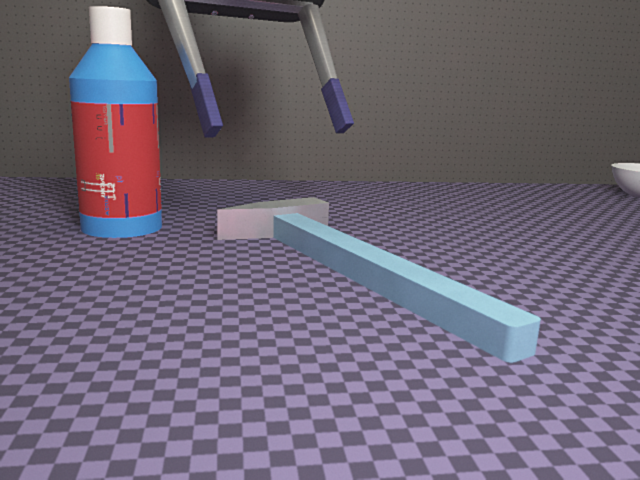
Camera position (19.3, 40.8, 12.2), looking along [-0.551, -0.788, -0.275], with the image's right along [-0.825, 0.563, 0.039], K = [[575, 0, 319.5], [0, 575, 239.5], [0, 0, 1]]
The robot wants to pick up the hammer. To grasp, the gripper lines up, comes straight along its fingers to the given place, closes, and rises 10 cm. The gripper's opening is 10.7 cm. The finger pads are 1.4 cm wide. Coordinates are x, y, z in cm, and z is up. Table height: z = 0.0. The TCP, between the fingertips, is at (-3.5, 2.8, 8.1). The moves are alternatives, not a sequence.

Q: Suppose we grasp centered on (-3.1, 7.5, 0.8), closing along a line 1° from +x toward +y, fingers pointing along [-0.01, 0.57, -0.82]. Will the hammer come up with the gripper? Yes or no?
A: Yes

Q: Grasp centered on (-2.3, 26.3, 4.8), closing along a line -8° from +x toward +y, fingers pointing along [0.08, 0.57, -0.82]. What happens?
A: The fingers miss it, and close on air.

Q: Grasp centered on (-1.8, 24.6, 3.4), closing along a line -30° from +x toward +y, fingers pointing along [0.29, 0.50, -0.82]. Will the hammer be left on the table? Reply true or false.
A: true

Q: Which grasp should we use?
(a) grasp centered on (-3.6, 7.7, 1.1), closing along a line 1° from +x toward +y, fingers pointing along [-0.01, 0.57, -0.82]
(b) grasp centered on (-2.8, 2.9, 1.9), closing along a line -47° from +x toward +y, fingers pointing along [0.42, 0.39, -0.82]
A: (a)

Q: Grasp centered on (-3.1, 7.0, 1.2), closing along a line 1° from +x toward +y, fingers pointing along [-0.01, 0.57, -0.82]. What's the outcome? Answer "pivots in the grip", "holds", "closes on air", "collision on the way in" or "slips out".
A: holds

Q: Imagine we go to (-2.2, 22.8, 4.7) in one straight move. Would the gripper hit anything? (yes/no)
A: no
